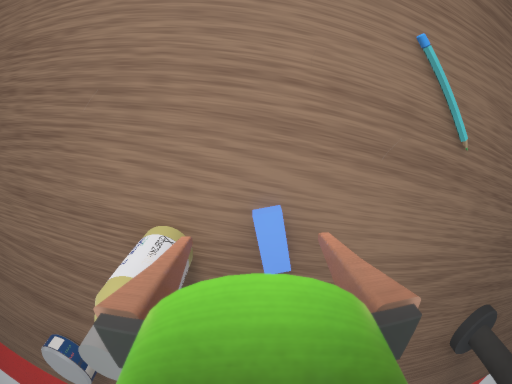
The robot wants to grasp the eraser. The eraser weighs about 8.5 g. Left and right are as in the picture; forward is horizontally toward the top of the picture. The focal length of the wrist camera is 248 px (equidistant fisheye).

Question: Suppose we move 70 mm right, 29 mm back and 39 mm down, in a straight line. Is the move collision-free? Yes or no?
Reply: Yes

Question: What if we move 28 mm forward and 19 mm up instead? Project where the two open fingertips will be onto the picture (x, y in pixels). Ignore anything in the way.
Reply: [176, 201] and [335, 196]

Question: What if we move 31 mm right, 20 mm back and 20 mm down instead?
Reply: [253, 255] and [353, 249]

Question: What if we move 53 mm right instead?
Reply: [296, 240] and [403, 231]
